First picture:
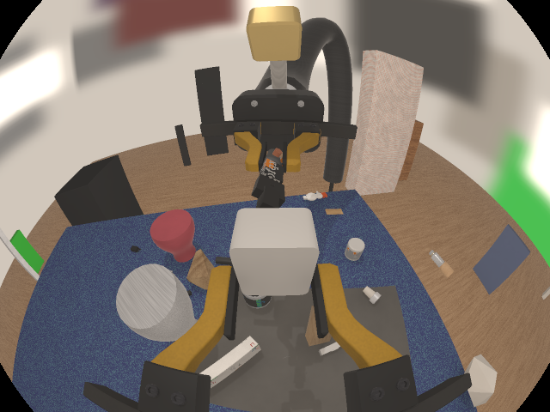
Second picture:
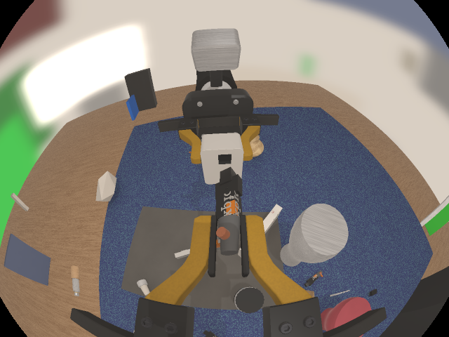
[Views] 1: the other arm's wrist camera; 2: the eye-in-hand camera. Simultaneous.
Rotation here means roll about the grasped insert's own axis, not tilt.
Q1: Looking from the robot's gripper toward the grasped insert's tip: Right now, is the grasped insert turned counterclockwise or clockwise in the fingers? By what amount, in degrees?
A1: Counterclockwise, 30.5 deg
